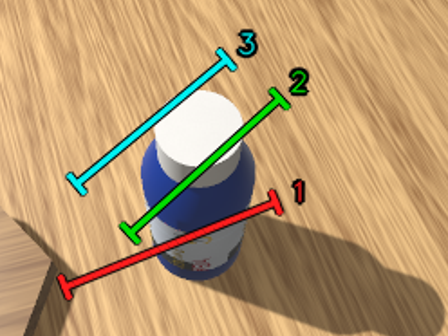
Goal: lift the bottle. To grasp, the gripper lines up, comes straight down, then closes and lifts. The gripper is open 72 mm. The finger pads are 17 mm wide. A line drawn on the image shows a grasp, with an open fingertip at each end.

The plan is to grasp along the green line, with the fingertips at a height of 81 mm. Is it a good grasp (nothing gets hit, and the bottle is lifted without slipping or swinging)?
Yes.
